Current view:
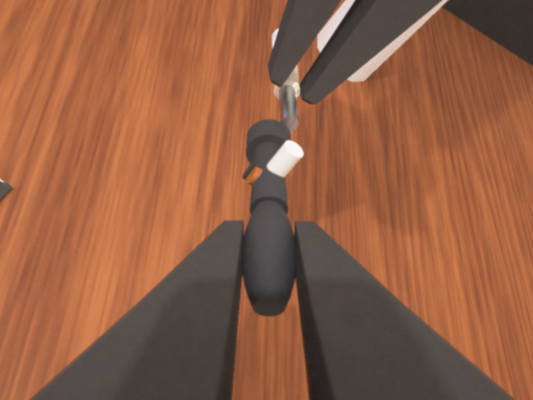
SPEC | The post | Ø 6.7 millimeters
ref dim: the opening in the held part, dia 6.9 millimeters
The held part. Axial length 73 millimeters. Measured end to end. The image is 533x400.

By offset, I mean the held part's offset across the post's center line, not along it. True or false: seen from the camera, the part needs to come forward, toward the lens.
True
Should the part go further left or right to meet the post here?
right
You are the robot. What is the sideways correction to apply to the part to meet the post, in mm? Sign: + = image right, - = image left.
+8 mm
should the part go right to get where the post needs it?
yes
